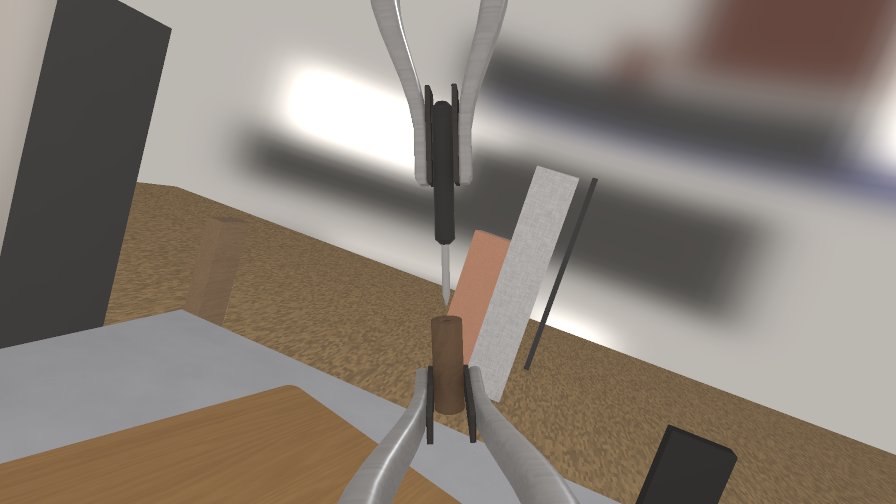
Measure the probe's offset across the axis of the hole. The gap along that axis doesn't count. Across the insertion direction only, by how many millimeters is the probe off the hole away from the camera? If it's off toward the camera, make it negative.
+5 mm

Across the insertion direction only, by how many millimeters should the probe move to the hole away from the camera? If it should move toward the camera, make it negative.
-5 mm

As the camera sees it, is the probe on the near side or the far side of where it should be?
the far side
